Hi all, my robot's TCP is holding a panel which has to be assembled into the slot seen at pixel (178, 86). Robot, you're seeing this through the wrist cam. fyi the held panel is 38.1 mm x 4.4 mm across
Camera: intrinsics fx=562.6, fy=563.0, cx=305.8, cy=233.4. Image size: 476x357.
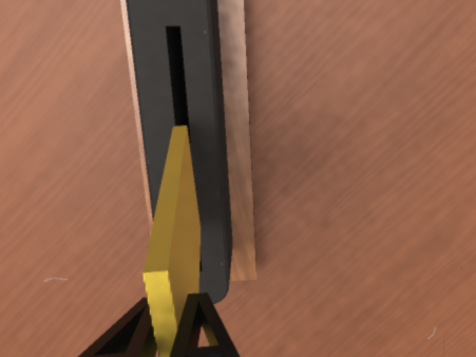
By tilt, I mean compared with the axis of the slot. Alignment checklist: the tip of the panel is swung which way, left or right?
left

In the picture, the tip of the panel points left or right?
left

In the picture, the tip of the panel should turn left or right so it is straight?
right

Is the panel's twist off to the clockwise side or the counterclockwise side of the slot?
counterclockwise

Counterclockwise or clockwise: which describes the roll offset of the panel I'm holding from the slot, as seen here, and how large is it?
Counterclockwise, 2.1°.

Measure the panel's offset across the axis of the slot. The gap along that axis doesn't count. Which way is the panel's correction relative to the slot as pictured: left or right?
Left

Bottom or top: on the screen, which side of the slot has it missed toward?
bottom

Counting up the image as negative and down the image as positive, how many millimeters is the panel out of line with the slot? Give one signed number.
+30 mm

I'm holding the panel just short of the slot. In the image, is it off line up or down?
down

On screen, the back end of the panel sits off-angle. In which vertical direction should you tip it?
Up

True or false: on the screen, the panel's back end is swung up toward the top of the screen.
False

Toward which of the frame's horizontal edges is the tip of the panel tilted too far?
Toward the top edge
